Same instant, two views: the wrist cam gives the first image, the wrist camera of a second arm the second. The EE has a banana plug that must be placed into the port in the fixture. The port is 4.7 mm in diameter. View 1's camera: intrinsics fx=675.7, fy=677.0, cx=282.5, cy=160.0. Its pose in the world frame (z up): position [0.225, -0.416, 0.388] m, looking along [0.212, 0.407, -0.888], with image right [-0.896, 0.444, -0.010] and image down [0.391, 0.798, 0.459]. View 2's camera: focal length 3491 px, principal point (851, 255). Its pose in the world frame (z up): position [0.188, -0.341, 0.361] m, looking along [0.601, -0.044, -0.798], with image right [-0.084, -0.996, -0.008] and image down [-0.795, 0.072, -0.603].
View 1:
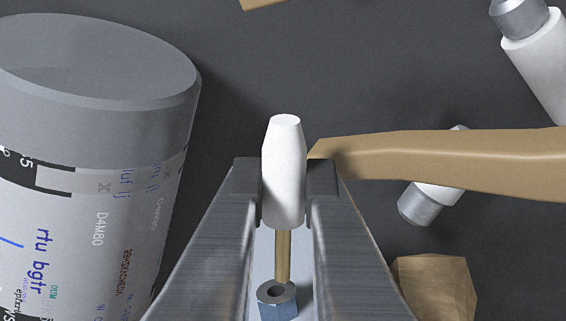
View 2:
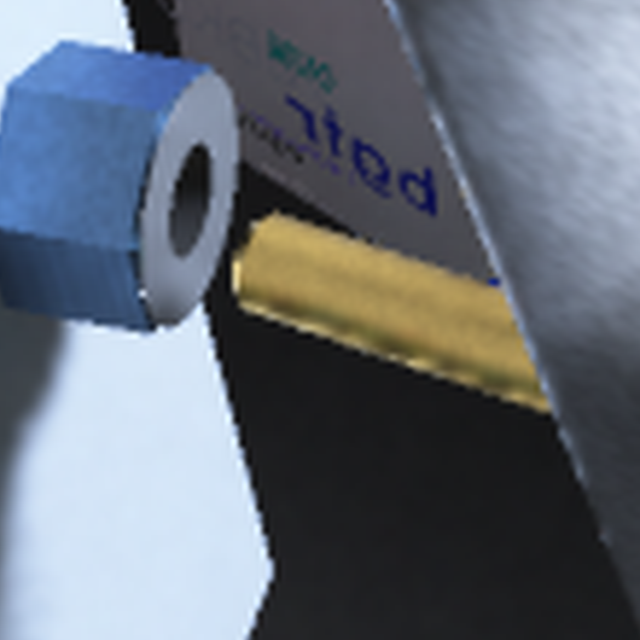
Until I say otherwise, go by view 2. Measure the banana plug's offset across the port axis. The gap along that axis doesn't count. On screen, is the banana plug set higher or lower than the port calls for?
lower
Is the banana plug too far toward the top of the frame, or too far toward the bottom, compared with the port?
Too far toward the bottom
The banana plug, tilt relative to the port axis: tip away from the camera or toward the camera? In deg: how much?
away, 5°
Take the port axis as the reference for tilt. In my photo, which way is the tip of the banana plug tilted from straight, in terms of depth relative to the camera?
Away from the camera
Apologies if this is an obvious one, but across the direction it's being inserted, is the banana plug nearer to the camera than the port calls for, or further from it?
nearer
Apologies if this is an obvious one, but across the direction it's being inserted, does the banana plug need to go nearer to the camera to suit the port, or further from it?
further
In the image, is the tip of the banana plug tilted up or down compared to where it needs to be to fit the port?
up
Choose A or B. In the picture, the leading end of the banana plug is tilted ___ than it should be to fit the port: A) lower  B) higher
B
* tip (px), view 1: (282, 279)
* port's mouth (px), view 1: (276, 291)
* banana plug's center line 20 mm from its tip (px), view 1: (283, 211)
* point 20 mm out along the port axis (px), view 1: (263, 225)
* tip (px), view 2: (249, 257)
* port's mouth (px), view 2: (190, 201)
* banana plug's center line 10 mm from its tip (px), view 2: (478, 335)
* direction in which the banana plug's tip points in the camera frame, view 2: [-0.92, -0.30, 0.23]
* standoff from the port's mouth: 3.2 mm
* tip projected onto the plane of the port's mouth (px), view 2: (172, 242)
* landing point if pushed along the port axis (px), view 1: (284, 290)
